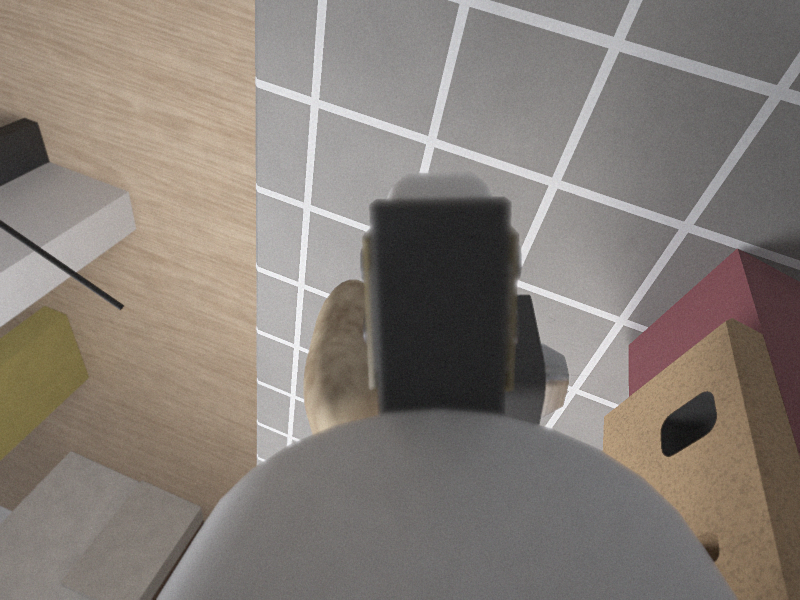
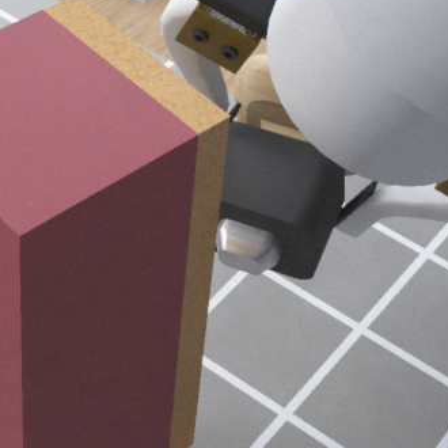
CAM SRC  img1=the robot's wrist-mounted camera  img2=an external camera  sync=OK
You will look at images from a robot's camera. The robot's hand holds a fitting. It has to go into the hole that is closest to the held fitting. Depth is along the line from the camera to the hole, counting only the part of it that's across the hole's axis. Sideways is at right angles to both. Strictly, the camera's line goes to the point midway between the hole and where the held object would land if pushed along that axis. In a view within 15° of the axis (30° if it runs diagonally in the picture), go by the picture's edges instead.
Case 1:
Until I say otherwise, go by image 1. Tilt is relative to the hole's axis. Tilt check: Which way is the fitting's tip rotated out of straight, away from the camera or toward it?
The tip is rotated 4.3° toward the camera.
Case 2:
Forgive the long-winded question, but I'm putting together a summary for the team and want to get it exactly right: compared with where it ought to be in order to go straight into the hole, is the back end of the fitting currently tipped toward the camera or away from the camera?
Away
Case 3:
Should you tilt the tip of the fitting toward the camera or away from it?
away
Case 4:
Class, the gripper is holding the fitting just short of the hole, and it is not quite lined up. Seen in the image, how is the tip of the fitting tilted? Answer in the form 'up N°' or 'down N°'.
up 28.7°
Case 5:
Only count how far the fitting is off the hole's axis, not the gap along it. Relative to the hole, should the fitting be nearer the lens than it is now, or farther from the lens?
Farther
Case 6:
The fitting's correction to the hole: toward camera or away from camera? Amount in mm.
Away from camera, 1 mm.
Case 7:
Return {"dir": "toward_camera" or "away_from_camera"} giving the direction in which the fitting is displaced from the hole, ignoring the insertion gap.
{"dir": "toward_camera"}
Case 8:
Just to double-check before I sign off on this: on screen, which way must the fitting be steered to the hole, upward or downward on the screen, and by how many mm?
Upward, 5 mm
